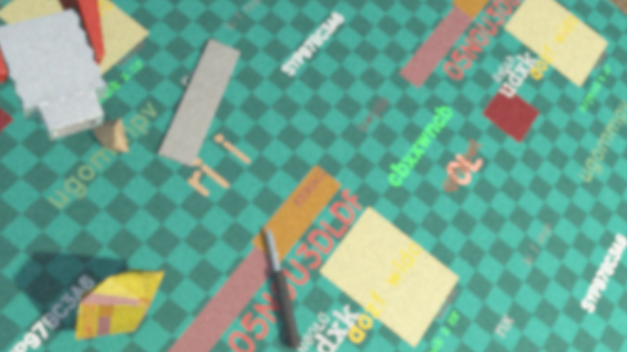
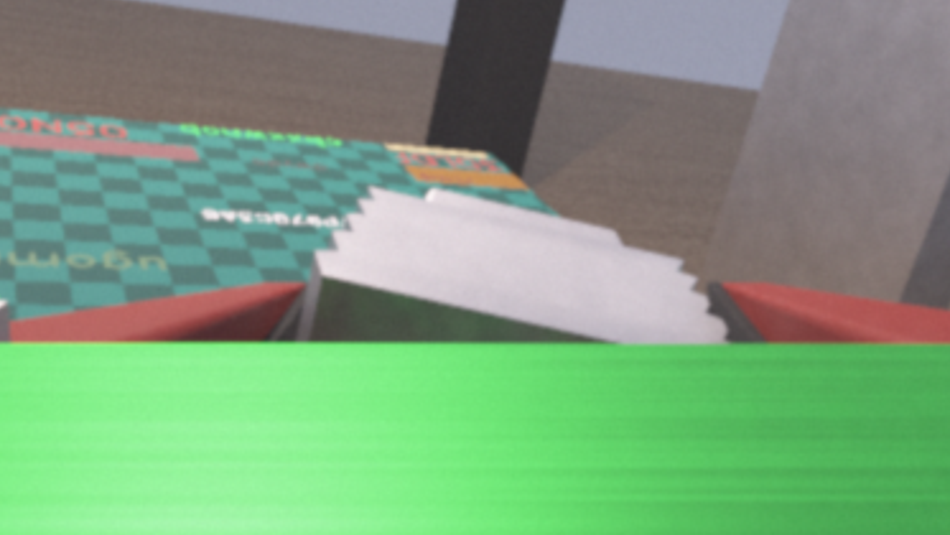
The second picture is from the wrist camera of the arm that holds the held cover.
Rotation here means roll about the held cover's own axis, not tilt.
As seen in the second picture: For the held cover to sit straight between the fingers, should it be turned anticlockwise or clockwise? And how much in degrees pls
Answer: 14 degrees anticlockwise
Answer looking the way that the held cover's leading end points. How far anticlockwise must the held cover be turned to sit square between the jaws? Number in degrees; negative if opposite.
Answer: 14
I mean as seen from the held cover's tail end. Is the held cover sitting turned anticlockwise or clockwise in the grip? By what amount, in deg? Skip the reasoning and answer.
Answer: 14 degrees clockwise
